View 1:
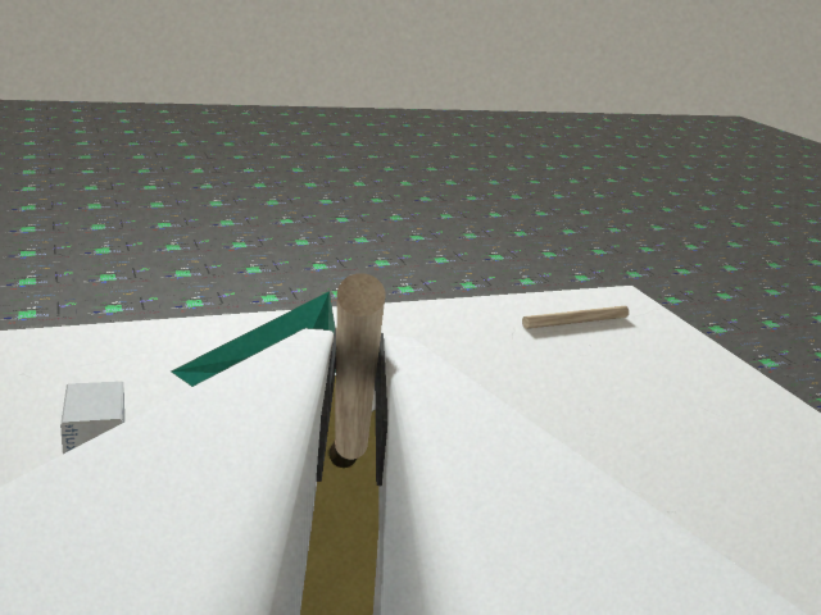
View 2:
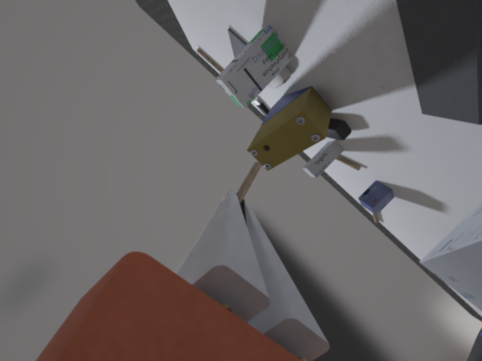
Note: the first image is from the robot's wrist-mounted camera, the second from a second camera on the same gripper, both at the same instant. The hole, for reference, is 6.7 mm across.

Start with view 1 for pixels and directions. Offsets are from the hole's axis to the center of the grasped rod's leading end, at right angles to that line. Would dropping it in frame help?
No

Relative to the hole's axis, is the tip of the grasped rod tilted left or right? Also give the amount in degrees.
0 degrees

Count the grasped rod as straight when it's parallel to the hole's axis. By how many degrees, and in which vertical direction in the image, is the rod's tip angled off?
9° down

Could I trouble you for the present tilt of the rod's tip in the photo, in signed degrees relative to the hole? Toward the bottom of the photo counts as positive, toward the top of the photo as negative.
+9°
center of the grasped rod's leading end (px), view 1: (351, 443)
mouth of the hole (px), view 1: (343, 453)
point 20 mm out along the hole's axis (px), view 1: (345, 437)
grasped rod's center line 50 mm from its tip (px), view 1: (358, 334)
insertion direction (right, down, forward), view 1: [-0.09, 0.33, 0.94]
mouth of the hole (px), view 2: (266, 148)
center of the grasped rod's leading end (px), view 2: (257, 164)
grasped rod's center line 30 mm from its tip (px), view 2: (242, 191)
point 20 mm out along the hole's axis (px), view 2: (259, 161)
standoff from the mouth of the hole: 27.1 mm
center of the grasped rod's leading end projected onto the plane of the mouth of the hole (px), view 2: (267, 146)
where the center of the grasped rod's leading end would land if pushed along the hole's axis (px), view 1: (348, 463)
